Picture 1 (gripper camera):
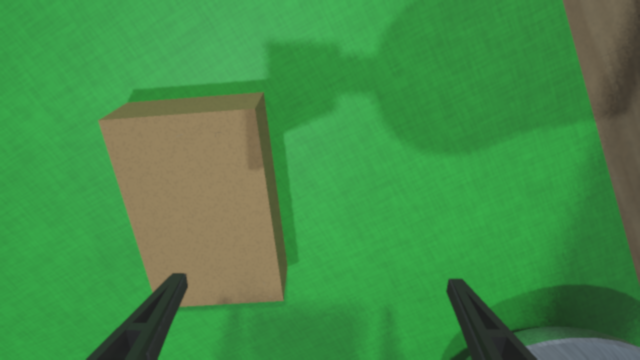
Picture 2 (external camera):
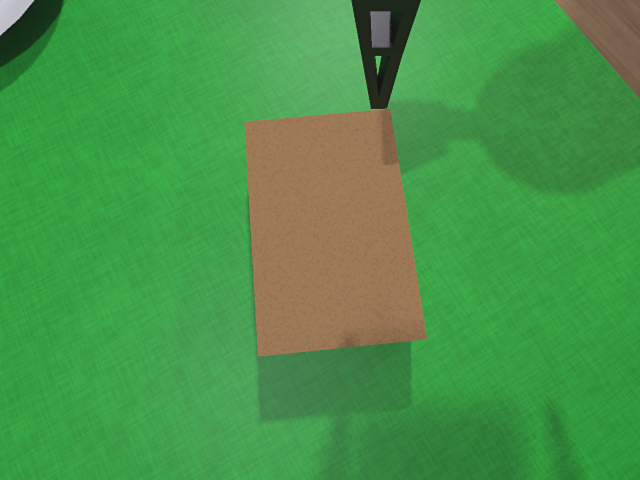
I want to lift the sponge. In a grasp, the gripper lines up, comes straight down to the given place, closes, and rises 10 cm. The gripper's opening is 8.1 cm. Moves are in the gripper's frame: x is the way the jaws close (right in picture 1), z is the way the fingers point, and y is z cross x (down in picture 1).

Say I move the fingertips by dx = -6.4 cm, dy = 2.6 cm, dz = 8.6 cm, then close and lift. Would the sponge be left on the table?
Yes.

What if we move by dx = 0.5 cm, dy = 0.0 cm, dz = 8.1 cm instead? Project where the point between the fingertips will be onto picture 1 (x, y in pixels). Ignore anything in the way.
(329, 174)
